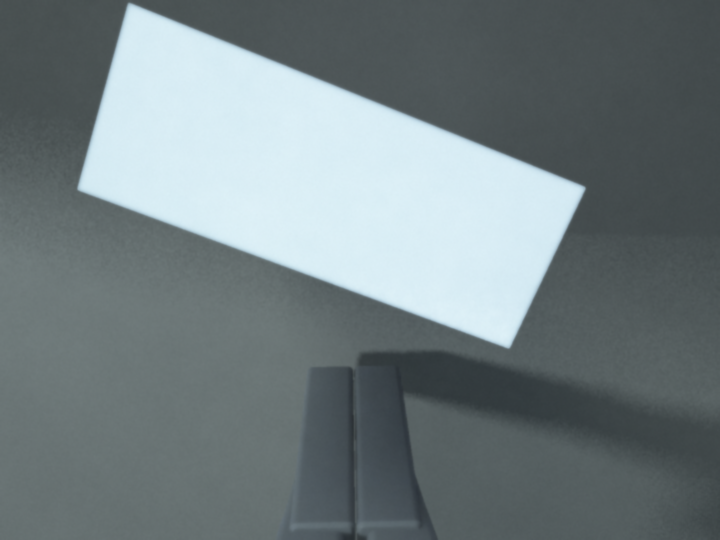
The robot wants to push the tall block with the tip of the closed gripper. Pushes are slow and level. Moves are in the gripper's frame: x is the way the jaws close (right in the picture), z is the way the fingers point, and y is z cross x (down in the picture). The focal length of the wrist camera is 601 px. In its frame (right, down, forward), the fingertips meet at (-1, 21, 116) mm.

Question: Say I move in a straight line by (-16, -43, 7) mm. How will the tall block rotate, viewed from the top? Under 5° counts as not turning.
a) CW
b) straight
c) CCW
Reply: a

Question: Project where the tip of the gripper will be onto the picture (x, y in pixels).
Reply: (261, 151)

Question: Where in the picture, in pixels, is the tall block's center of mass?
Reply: (339, 162)

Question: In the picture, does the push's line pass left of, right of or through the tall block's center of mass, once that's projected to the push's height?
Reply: Left of it

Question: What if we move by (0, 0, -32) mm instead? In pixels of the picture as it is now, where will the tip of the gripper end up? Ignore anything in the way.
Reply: (355, 504)

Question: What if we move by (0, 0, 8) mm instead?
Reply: (354, 358)
